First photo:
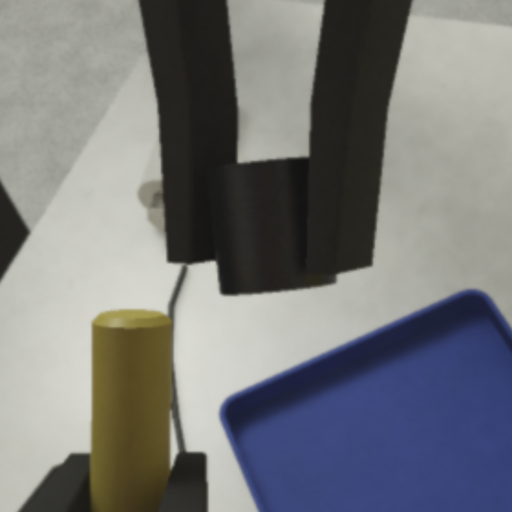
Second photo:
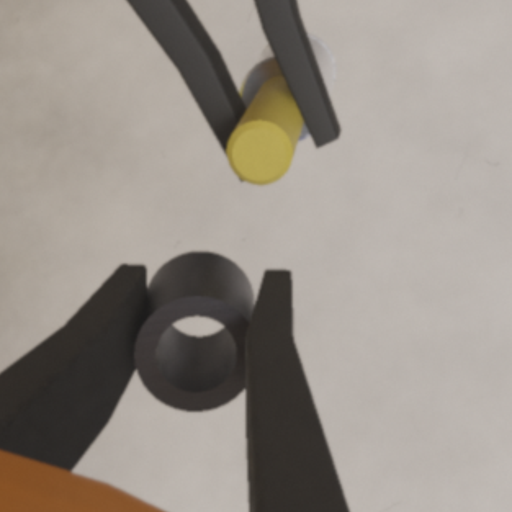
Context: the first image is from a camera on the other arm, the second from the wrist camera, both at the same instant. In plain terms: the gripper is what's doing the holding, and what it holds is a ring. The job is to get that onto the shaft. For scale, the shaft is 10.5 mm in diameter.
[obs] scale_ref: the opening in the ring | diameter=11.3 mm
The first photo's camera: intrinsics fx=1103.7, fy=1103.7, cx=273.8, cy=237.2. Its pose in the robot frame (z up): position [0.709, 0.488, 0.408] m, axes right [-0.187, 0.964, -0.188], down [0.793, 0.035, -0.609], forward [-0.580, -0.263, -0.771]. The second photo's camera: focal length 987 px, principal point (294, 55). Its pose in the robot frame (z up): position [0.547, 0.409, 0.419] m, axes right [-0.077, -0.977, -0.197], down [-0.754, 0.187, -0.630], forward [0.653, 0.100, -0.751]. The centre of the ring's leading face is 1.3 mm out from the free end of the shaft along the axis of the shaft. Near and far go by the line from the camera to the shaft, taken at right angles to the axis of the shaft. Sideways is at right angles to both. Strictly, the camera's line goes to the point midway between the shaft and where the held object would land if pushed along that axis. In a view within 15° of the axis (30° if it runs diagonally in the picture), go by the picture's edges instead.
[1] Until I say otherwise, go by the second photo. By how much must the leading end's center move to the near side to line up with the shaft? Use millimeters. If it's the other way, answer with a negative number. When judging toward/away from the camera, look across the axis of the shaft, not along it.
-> 26
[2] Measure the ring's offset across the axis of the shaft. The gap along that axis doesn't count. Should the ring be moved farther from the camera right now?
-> No
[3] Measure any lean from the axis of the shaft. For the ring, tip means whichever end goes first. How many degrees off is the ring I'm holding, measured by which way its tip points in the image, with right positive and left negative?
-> -8°
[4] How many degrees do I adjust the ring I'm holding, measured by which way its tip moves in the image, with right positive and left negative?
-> 8°
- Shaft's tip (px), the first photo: (131, 313)
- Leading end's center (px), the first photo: (278, 289)
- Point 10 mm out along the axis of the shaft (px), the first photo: (132, 237)
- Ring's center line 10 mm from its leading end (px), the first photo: (271, 220)
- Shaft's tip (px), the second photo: (259, 154)
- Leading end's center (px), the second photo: (199, 302)
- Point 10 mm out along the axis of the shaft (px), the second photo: (251, 171)
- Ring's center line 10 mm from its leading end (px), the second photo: (198, 329)
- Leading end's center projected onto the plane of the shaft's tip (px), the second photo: (201, 299)
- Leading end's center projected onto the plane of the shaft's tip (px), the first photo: (278, 298)
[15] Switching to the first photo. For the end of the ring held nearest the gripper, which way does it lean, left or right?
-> left
